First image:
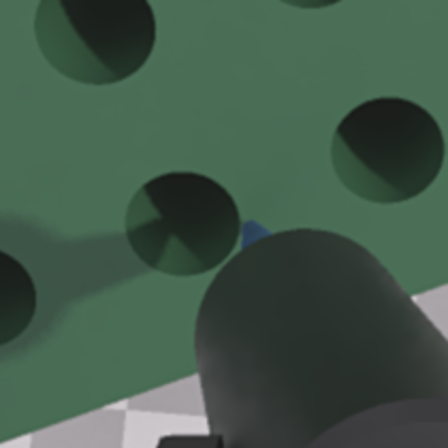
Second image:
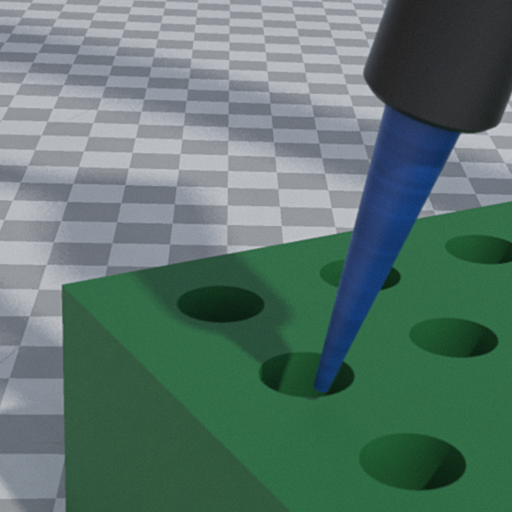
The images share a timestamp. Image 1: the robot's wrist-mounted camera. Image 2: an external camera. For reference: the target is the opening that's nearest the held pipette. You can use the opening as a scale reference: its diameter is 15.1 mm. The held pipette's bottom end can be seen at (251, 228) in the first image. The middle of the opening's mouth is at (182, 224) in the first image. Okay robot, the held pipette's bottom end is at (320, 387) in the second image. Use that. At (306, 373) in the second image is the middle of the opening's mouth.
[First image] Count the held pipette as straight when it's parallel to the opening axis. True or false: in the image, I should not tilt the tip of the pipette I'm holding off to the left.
True
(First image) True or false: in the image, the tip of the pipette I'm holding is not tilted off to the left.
False
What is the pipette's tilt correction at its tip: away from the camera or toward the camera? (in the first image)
The tip needs 15° toward the camera.
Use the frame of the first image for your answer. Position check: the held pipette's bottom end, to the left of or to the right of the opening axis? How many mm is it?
9 mm right
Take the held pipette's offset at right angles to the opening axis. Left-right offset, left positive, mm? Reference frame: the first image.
-9 mm
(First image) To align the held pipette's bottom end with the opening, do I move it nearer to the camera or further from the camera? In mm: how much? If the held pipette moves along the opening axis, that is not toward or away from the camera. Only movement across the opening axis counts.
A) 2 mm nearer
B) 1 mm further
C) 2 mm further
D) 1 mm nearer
C
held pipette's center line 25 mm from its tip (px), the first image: (272, 272)
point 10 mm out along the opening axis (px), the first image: (174, 258)
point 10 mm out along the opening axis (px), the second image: (309, 315)
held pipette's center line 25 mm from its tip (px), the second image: (374, 247)
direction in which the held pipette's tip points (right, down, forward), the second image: [-0.32, 0.85, 0.41]
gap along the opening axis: 3 mm
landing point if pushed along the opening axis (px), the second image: (320, 402)
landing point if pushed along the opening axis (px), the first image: (252, 220)
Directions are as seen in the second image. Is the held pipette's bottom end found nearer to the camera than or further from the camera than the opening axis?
nearer
